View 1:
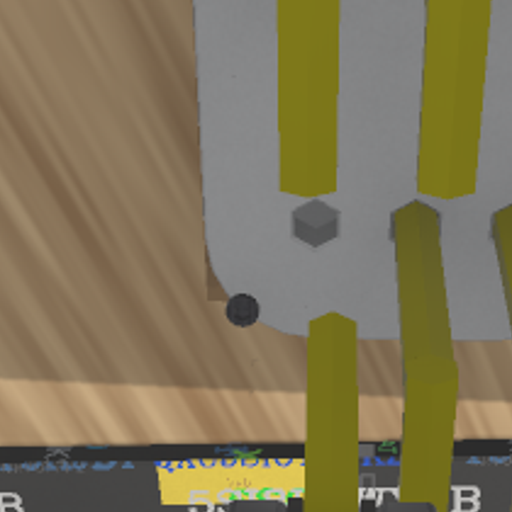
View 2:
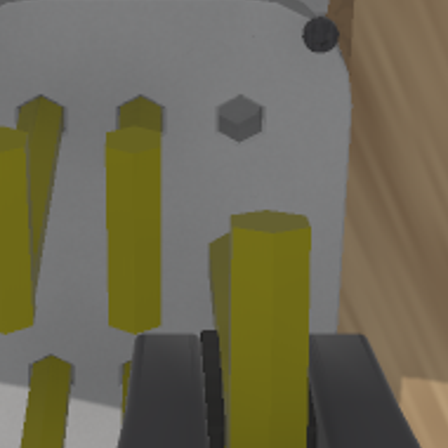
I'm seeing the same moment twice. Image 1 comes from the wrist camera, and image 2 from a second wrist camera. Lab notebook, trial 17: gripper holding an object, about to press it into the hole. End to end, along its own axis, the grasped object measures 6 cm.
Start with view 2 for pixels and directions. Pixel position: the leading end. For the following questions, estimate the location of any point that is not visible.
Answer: (233, 256)
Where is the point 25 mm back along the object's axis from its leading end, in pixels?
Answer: (244, 322)
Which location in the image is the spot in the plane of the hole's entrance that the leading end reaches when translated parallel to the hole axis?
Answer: (220, 134)
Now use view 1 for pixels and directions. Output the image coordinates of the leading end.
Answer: (332, 329)
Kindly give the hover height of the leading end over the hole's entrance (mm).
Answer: 36
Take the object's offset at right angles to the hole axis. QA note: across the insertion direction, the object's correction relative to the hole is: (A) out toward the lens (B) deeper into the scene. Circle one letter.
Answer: B
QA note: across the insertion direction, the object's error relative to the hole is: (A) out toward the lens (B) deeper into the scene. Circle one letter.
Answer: A
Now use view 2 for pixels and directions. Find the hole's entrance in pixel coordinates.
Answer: (240, 121)
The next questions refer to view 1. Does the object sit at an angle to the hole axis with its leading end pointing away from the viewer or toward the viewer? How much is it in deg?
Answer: 14 degrees toward
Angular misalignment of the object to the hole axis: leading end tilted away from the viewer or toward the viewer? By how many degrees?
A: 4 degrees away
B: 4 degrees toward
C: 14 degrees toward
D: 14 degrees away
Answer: C
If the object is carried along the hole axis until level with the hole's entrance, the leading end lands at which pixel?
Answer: (334, 211)
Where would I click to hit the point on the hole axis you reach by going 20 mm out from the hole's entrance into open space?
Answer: (312, 287)
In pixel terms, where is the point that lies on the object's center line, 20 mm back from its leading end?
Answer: (331, 444)
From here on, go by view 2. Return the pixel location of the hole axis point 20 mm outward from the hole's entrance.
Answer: (248, 181)
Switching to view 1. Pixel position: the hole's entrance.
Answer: (315, 225)
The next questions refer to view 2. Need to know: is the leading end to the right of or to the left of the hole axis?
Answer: left
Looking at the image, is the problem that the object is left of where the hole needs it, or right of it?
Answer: It's left of it.
